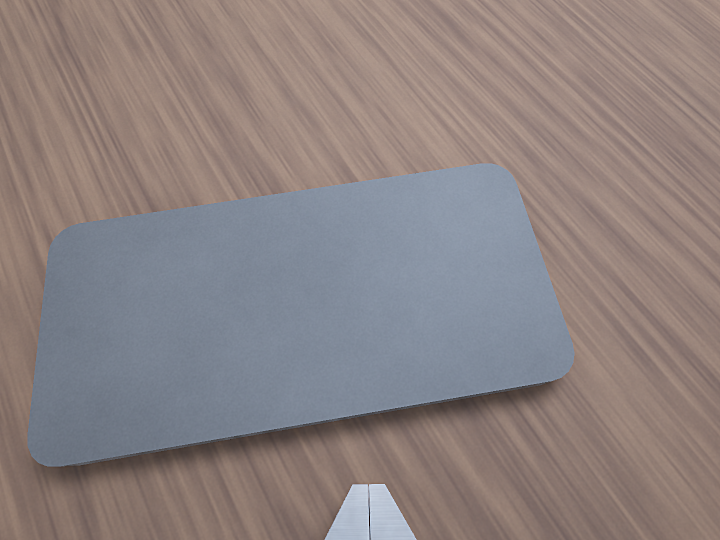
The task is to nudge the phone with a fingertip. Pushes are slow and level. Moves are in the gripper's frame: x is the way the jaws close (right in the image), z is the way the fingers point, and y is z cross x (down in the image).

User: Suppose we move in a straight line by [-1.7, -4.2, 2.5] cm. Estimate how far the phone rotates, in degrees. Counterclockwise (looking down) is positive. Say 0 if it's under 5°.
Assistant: 0
